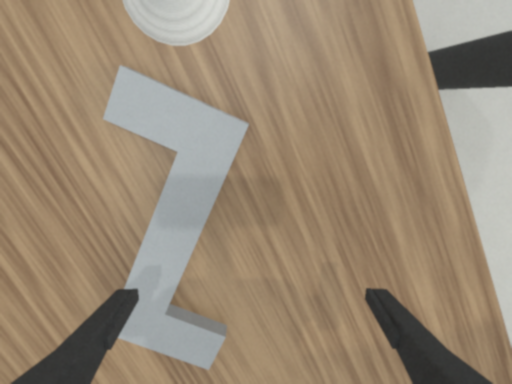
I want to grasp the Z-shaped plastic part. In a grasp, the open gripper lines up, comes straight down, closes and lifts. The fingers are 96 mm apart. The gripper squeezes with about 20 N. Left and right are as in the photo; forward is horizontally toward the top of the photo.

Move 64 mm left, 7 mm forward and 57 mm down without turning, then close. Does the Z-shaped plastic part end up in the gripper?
Yes.

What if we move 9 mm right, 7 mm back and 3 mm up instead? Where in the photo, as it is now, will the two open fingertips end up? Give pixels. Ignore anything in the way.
[158, 312] and [386, 311]

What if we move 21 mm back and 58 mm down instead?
[174, 267] and [330, 267]

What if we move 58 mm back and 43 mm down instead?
[173, 334] and [332, 334]

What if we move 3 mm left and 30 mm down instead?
[153, 259] and [340, 259]

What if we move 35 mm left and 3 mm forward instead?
[53, 287] and [282, 287]

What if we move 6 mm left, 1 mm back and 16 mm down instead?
[137, 275] and [339, 274]

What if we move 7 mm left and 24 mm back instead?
[129, 340] and [345, 339]

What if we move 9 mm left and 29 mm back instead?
[125, 349] and [339, 348]
